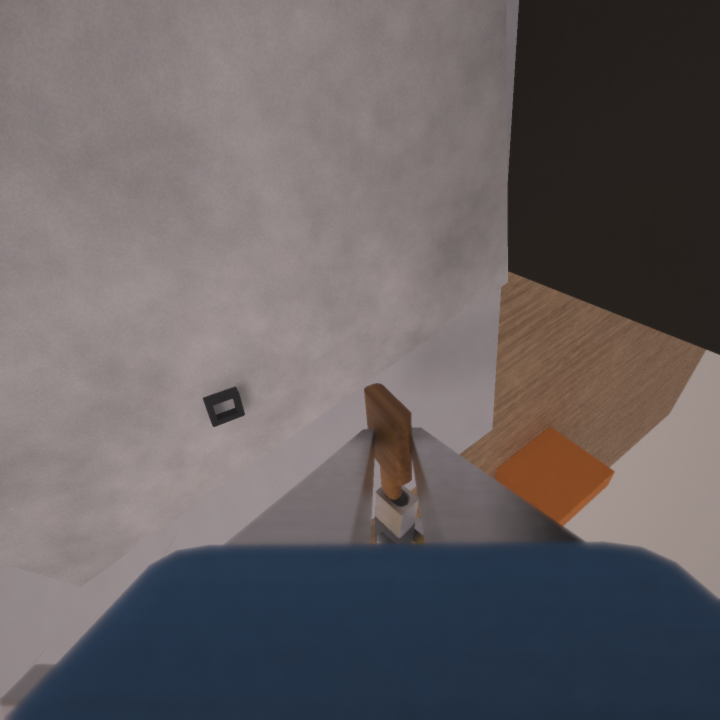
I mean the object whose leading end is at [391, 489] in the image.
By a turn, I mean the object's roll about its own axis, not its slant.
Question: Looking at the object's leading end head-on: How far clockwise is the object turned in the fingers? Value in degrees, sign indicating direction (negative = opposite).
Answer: 29
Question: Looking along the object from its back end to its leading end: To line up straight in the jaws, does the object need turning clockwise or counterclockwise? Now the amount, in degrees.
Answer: 29° clockwise
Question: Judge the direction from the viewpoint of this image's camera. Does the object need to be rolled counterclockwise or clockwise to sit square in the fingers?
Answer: clockwise
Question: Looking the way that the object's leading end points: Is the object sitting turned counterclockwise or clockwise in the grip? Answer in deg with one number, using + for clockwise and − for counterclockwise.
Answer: -29
